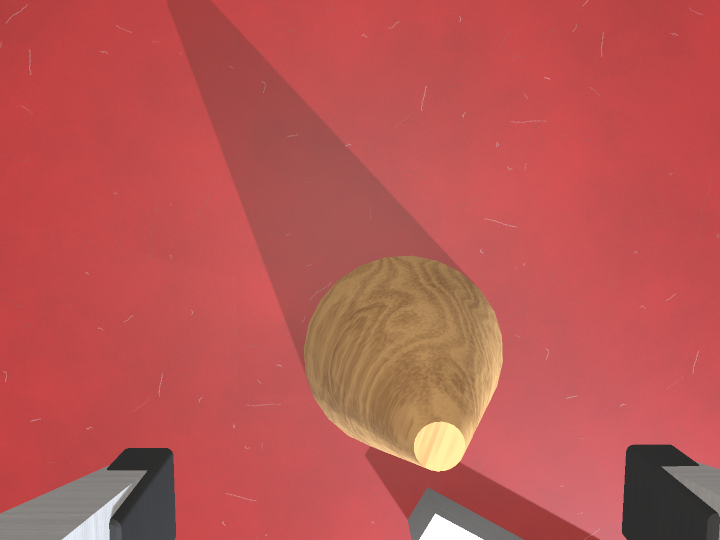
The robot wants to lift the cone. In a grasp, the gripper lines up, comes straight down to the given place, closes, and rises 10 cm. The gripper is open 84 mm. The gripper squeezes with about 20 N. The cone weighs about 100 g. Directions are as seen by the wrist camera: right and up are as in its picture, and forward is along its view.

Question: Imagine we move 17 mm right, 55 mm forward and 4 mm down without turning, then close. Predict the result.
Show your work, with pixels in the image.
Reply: Open fingertips: (300, 431) and (593, 429)
Their height above the table: 64 mm
Way in: clear.
The fingers overlap it by 23 mm from their tips.
Width at the pads: 29 mm
Once gripped, the pads press on it about 20° from head-on.
Weight: about 100 g
Center of mass: (411, 373), 5 mm horizontally from the middle of where it's gripped
The pads can hold that.
Answer: It's held firmly, and lifts cleanly.

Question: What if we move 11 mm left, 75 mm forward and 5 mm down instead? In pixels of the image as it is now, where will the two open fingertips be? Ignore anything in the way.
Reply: (218, 416) and (479, 414)

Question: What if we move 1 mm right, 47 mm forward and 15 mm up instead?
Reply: (237, 369) and (546, 368)

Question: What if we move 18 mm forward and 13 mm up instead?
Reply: (202, 399) and (584, 397)

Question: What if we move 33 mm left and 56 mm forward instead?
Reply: (122, 416) and (416, 414)
